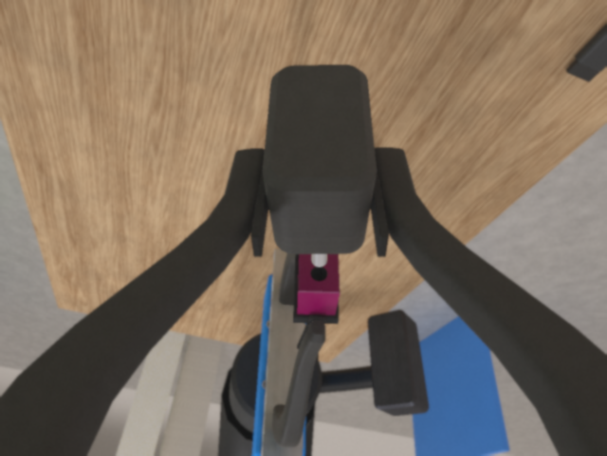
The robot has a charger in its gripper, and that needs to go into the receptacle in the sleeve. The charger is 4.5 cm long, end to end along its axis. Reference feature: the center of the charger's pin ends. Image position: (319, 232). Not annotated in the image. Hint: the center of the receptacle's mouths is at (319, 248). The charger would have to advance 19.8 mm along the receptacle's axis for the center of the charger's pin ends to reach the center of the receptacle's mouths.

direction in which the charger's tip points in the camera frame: [0.04, 0.54, 0.84]
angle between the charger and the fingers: 75°
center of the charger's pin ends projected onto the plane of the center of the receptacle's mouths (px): (316, 264)

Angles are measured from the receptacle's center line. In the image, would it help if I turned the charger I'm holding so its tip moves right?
No

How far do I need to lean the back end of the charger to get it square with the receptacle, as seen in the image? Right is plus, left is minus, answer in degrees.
3°

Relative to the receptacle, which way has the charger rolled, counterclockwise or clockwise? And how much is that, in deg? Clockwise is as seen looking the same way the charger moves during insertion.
0°

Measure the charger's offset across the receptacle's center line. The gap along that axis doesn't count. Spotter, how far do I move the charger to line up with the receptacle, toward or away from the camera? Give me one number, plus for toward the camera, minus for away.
-6.2 mm
